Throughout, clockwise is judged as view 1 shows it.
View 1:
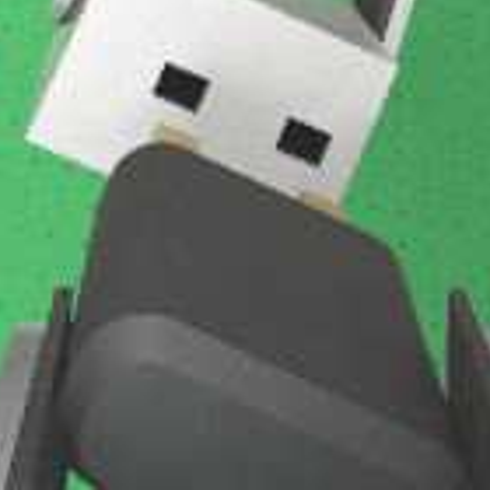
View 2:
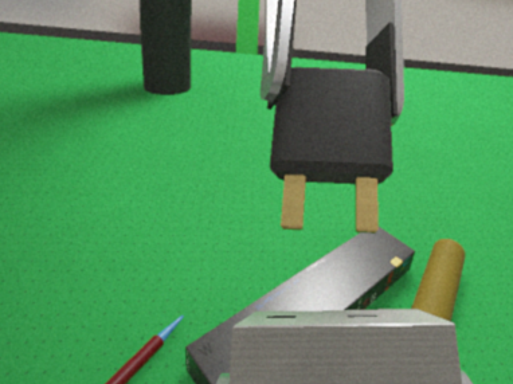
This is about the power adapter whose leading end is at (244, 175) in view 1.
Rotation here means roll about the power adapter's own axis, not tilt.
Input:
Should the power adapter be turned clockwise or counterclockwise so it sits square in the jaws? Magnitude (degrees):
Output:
24° counterclockwise

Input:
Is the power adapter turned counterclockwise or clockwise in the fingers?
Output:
clockwise
